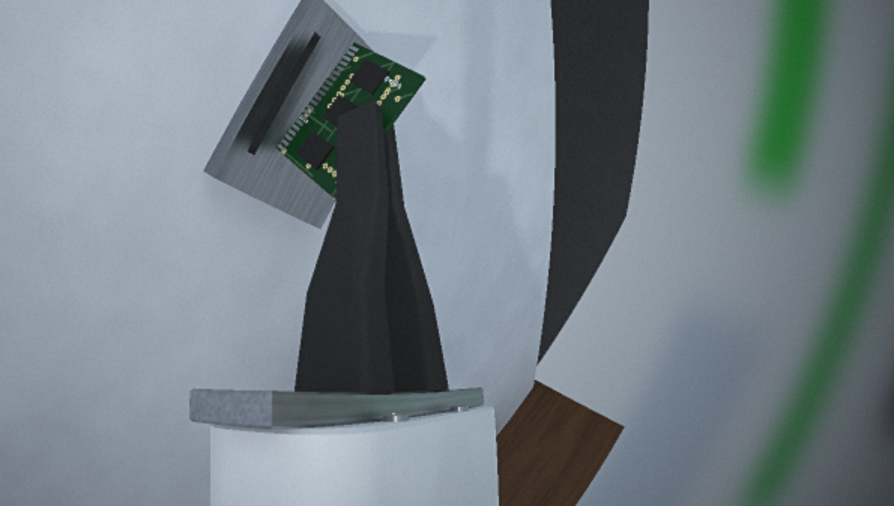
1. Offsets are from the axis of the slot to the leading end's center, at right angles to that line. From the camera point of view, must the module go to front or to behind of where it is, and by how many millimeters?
To front, 9 mm

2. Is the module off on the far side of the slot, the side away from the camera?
Yes

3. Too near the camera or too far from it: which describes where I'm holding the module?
Too far from it.

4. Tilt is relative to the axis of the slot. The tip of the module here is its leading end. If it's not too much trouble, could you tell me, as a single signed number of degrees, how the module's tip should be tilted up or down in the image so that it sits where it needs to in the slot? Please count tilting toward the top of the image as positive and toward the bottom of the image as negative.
-12°

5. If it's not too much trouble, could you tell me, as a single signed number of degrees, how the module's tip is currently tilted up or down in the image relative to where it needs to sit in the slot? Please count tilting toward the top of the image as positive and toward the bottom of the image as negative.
+12°

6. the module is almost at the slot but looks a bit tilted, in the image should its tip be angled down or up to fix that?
its tip should be angled down.
